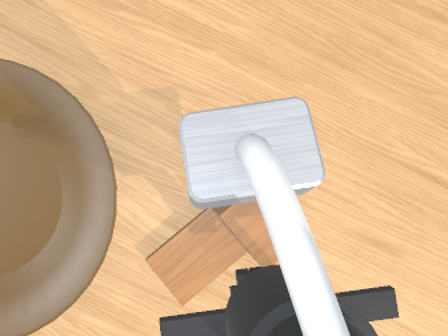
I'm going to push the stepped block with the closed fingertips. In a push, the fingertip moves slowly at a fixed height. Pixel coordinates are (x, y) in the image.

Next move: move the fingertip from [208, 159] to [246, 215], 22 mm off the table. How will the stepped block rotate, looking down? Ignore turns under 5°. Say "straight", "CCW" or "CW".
CW

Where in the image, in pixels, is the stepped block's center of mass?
[237, 228]

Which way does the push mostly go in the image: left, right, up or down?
down
